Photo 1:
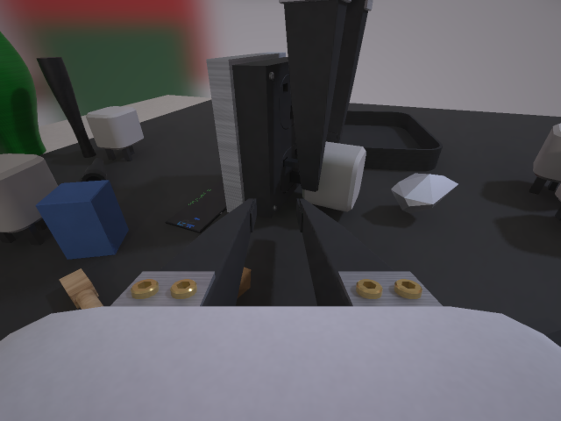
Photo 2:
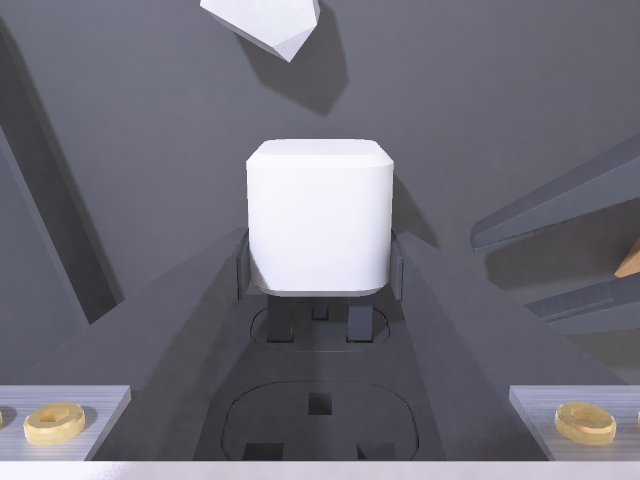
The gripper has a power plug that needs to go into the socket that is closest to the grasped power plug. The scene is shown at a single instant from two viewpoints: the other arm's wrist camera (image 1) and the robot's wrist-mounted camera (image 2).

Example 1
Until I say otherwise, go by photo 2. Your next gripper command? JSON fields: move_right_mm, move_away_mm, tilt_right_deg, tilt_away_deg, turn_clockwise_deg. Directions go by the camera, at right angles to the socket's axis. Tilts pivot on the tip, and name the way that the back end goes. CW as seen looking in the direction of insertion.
{"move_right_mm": 0.0, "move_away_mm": 0.2, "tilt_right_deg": 0, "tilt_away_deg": 0, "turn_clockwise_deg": 0}
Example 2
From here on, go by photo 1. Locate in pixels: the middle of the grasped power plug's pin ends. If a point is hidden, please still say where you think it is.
[291, 167]
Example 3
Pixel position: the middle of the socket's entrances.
[291, 168]
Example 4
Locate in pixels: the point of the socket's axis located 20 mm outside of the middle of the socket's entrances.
[315, 172]
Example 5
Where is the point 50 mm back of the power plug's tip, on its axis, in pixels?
[355, 179]
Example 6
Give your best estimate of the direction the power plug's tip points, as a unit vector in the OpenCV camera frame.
[-0.90, -0.22, 0.38]
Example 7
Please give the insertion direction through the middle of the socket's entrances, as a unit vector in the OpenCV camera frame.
[-0.90, -0.22, 0.38]
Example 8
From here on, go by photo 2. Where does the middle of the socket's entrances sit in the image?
[320, 324]
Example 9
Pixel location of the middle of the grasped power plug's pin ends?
[319, 324]
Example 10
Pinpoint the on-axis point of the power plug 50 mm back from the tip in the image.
[319, 153]
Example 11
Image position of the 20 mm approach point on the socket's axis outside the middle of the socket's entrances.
[319, 259]
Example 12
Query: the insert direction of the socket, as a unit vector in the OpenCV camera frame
[0.00, 0.96, 0.27]
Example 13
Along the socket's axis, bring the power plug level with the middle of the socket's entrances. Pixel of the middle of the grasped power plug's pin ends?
[320, 324]
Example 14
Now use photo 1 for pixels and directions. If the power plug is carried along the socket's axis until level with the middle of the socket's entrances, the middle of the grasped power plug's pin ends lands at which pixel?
[291, 167]
